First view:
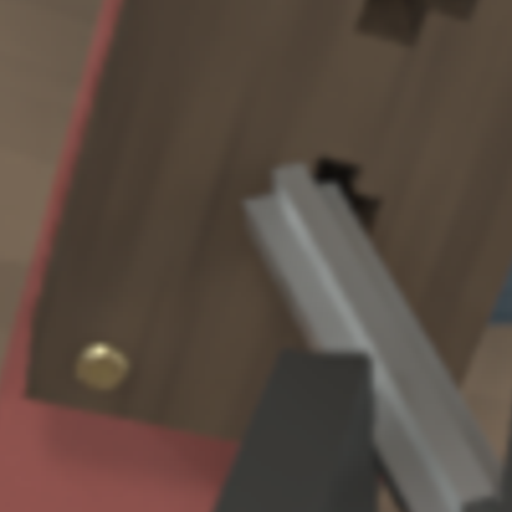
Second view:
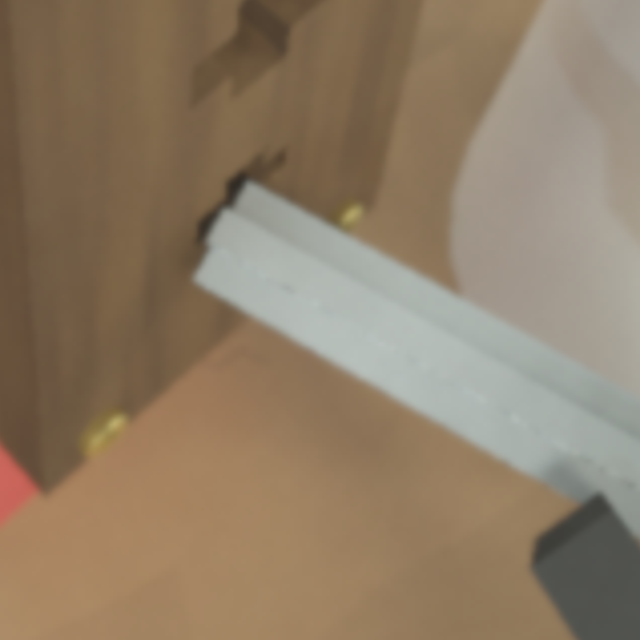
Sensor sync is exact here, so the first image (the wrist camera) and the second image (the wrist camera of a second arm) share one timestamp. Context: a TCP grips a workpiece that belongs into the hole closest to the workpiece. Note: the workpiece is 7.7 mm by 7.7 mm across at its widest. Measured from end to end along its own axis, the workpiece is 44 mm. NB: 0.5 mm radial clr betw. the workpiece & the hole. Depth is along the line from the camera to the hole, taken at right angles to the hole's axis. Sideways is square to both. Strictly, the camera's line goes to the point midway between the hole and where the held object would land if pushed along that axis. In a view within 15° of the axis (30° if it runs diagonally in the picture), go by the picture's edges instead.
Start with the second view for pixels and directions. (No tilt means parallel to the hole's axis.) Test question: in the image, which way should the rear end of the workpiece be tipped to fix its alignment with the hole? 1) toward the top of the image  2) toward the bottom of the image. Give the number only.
2

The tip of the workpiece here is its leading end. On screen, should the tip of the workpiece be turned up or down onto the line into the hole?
up

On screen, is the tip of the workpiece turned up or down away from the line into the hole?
down

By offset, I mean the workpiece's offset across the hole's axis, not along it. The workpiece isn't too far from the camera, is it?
No, it isn't.

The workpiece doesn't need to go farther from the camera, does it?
Yes, it does.

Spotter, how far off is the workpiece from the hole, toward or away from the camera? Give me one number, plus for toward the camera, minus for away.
+1 mm

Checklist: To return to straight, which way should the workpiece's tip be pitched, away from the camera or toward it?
The tip should be pitched 4° away from the camera.

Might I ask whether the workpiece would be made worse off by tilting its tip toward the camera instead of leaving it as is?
Yes

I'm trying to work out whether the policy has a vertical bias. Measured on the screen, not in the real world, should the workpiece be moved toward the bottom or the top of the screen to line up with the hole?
Top
